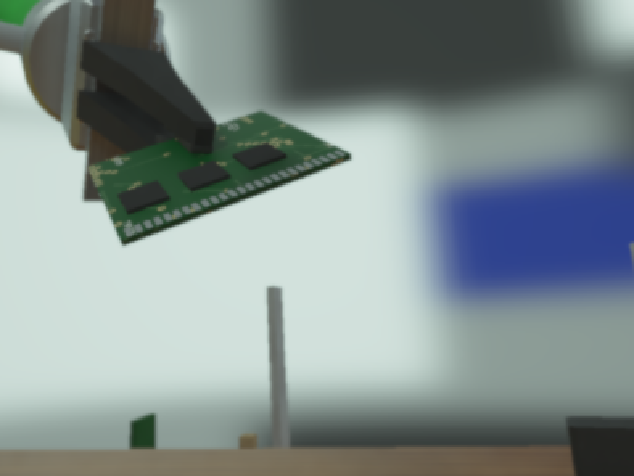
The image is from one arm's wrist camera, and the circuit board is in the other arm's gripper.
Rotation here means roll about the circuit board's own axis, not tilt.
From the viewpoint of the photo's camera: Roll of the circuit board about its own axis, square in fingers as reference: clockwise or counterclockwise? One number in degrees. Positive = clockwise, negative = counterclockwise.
-23
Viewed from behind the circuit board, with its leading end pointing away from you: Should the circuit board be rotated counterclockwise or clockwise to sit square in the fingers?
Counterclockwise
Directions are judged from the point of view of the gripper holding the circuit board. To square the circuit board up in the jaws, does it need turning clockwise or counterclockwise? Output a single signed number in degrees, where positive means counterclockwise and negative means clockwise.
23
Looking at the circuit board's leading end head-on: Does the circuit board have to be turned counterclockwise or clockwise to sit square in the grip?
Clockwise
